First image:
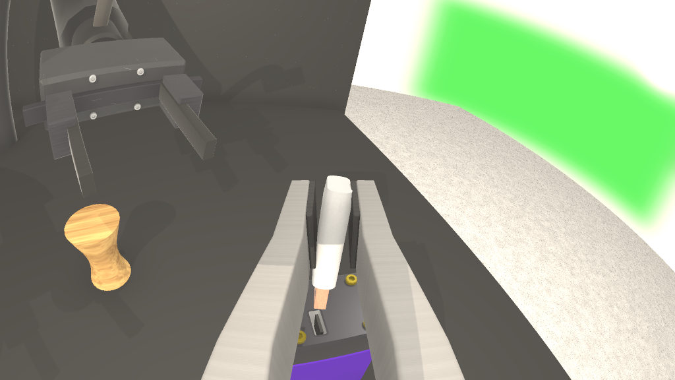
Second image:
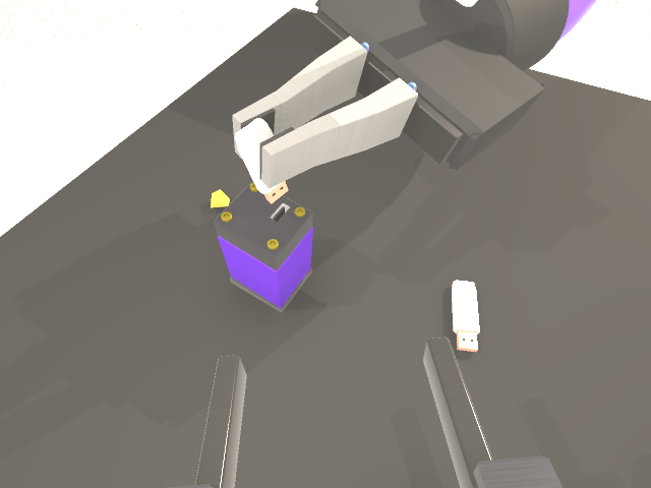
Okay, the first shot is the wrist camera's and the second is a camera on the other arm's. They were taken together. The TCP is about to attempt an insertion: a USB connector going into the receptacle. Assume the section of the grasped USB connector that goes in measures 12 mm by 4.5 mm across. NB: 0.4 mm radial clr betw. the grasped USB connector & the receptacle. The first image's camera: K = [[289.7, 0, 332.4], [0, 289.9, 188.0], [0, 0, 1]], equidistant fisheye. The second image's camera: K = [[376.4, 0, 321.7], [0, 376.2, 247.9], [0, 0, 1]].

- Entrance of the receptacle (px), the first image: (317, 322)
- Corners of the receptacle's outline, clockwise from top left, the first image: (308, 311), (319, 309), (327, 333), (315, 335)
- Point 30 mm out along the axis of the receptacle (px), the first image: (323, 280)
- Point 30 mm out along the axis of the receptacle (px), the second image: (277, 177)
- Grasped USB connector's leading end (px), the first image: (319, 298)

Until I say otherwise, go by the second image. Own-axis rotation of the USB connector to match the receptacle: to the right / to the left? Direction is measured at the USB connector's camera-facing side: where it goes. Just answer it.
Right

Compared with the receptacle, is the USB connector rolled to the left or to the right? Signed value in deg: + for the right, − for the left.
-16
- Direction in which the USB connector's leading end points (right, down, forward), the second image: [0.12, 0.42, 0.90]
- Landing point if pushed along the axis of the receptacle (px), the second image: (278, 213)
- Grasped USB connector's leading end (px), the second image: (277, 194)
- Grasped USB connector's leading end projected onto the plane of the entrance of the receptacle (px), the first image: (316, 320)
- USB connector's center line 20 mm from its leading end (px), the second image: (268, 172)
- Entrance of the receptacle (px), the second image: (280, 212)

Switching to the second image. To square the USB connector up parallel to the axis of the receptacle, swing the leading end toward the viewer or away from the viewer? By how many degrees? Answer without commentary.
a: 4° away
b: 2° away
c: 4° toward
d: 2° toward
c

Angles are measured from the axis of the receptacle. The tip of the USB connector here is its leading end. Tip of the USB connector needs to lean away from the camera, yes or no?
No
